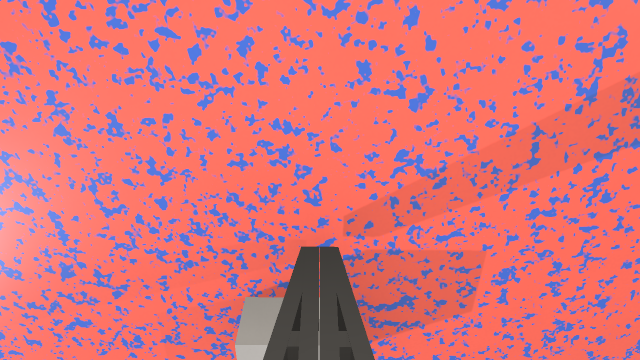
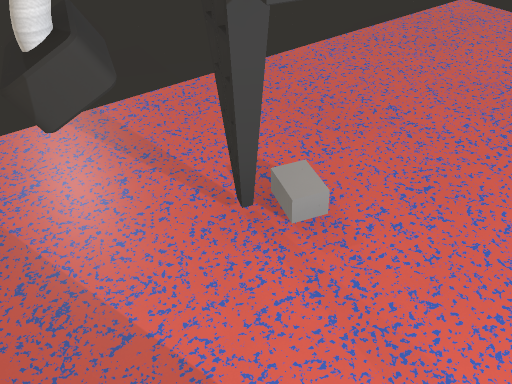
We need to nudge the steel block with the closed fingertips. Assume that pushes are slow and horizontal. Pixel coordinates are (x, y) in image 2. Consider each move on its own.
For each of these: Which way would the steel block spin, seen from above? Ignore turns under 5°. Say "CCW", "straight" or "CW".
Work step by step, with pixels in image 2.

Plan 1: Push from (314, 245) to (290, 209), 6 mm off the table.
Center of mass: (298, 190)
Looking along the push, its line passes 10 mm left of the center of mass.
Pushing on the left turns it clockwise.
Answer: CW

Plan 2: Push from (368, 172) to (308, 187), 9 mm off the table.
Center of mass: (298, 190)
The line of the push goes through the center of mass.
That leaves almost no lever to turn it.
Answer: straight
